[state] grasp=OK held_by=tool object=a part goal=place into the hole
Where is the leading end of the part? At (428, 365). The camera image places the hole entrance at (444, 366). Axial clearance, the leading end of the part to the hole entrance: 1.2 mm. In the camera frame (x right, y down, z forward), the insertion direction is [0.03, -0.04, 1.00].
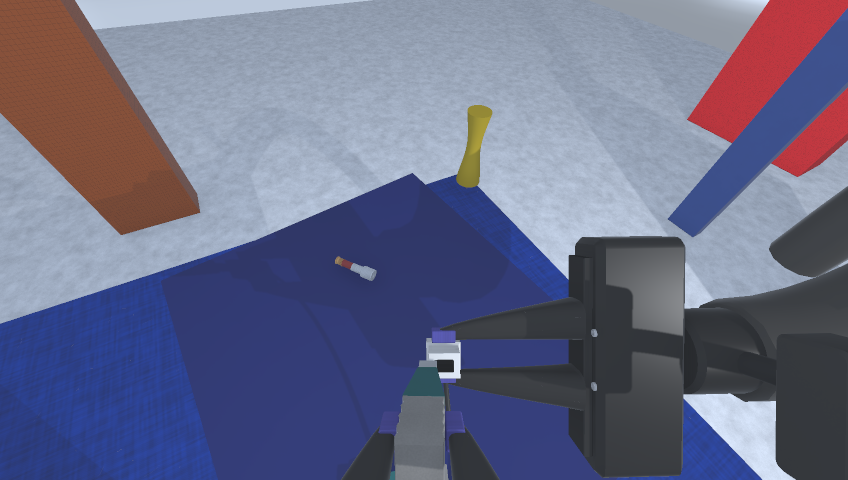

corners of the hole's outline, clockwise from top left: (434, 359), (453, 359), (453, 372), (434, 372)
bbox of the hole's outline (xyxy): [434, 359, 453, 372]
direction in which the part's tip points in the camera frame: [0.06, -0.11, 0.99]
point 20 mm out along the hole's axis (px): (445, 381)
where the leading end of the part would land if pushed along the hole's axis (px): (428, 364)

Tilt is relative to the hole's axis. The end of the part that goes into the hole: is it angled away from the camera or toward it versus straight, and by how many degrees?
Toward the camera, 4.2°

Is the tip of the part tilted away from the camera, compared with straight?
No

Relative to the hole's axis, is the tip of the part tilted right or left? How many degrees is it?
right, 1.9 degrees

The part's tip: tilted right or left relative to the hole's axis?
right

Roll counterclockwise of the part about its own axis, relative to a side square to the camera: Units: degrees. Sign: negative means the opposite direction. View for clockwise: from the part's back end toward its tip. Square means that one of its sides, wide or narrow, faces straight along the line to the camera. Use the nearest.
+5.7

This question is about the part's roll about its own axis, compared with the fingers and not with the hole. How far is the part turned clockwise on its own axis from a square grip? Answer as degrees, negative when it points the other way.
-0.1

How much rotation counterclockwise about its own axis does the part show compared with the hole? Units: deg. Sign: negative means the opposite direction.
-0.4
